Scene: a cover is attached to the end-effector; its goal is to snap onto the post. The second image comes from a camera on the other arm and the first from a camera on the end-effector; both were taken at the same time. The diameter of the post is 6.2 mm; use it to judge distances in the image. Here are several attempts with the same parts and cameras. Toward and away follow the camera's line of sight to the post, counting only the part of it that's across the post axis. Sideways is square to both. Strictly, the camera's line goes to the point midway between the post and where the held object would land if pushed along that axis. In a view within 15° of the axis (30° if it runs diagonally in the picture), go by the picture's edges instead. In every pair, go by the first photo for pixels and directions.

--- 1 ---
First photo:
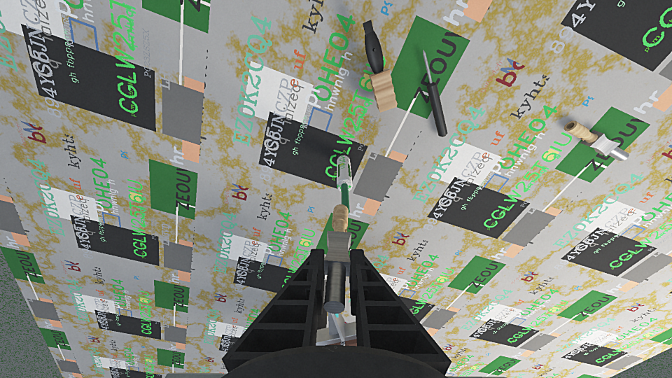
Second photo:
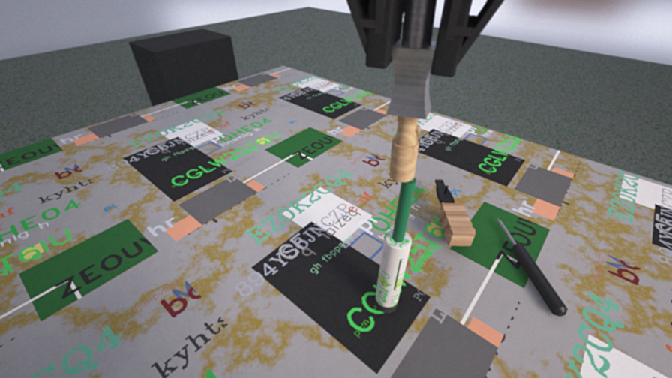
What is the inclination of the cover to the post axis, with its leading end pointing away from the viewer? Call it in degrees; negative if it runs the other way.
0
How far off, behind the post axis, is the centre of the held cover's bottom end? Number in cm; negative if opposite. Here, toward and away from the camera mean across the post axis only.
-0.1
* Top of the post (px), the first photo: (345, 211)

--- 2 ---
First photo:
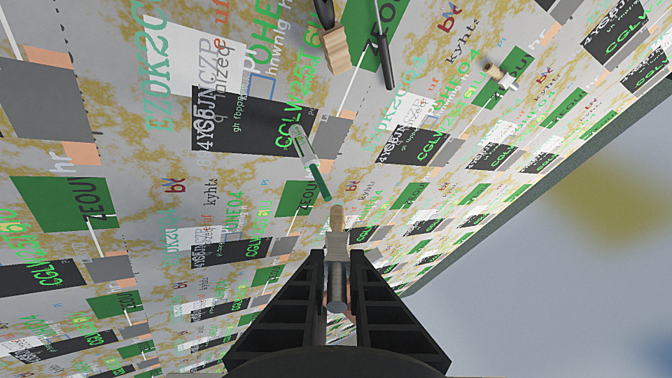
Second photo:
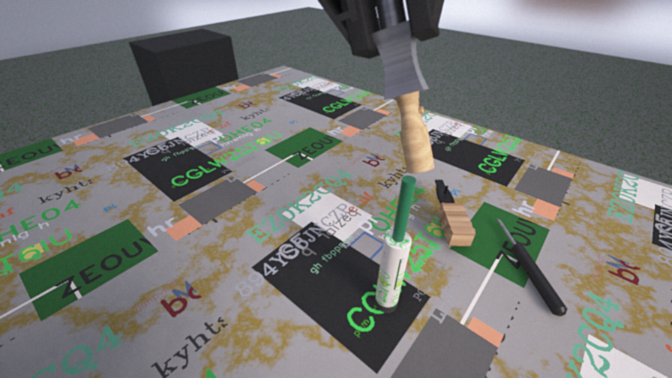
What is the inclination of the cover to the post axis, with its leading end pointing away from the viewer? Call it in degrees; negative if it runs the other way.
25
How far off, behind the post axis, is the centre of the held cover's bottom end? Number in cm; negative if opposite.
0.5
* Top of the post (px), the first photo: (328, 199)

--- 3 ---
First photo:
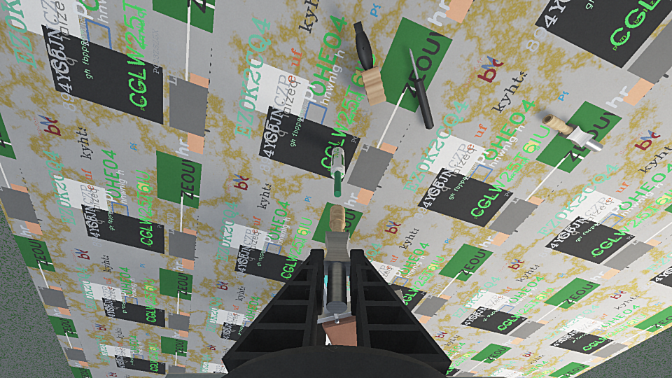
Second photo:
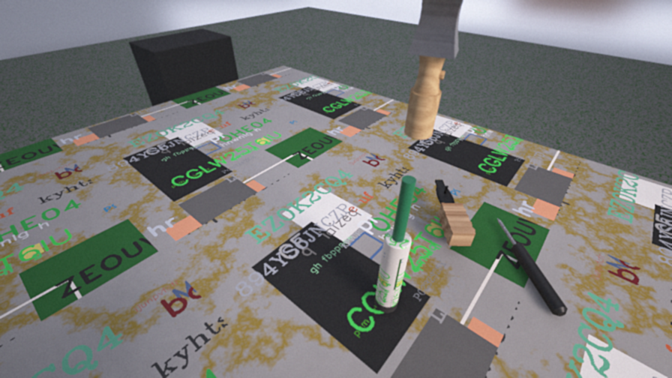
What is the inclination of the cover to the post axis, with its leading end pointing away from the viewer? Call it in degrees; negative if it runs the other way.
0
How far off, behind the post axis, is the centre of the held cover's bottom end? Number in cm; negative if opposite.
0.0
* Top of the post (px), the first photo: (337, 194)

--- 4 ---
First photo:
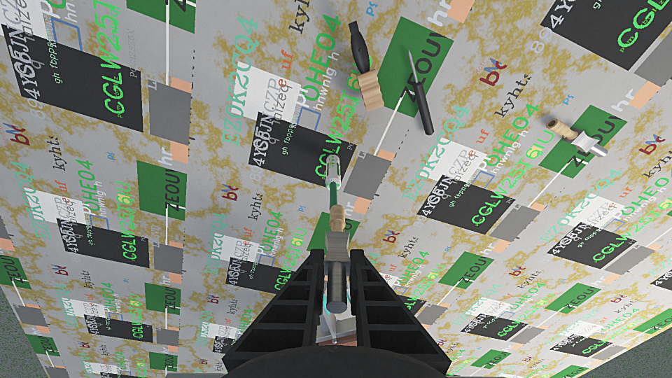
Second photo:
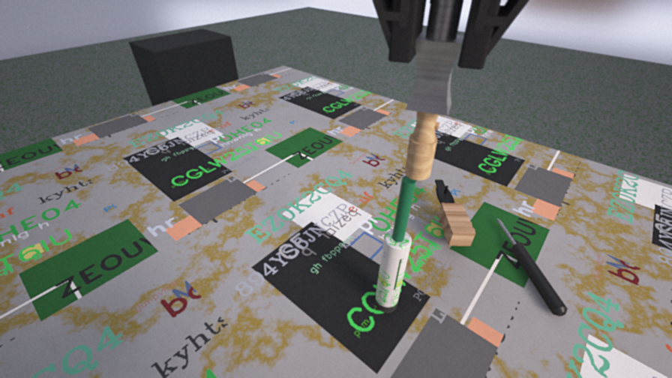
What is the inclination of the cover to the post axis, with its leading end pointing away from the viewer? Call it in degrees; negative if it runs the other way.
0
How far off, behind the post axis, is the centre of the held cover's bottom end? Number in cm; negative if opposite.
-0.1
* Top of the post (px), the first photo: (333, 209)

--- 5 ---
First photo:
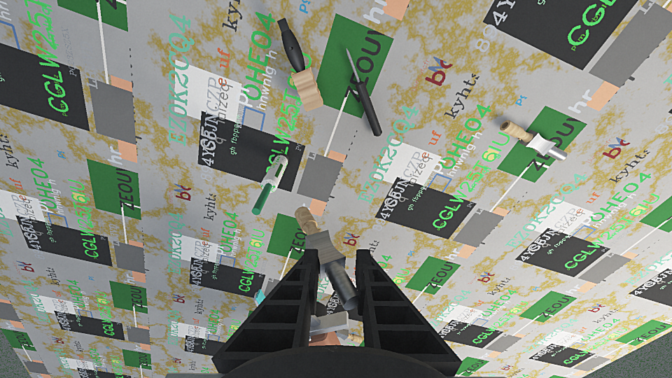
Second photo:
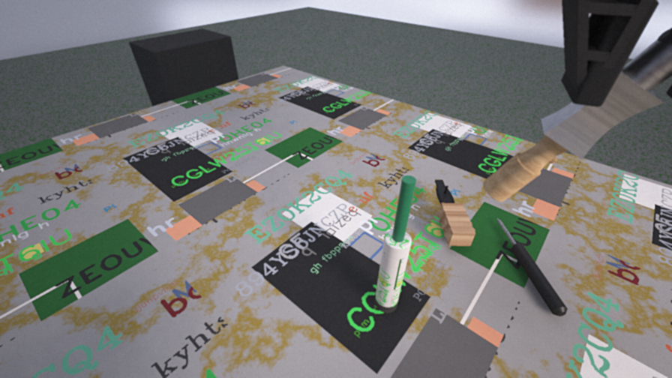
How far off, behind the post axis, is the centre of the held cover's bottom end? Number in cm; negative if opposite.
-1.4
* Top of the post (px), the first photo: (255, 211)

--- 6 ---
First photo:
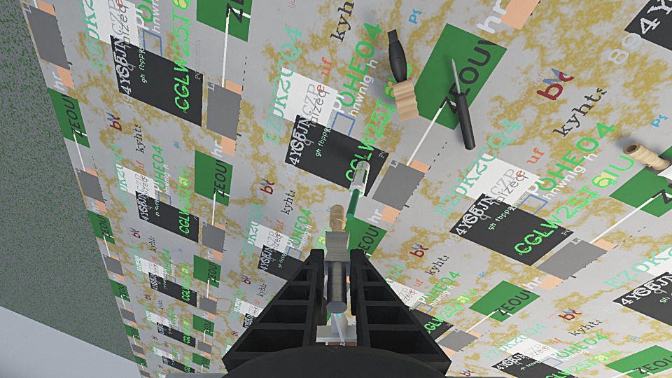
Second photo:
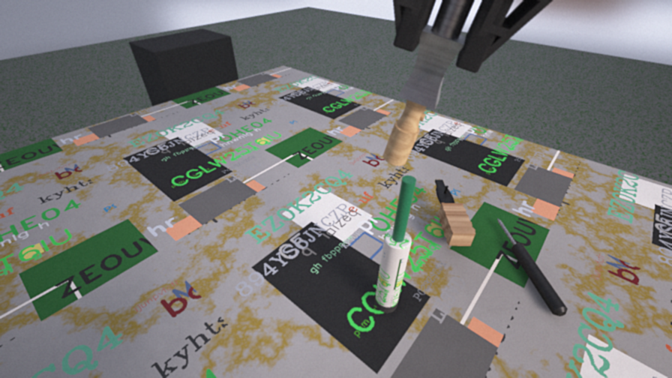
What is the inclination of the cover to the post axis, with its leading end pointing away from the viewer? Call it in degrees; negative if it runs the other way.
3
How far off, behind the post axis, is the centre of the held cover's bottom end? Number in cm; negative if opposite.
-0.5
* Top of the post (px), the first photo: (349, 216)
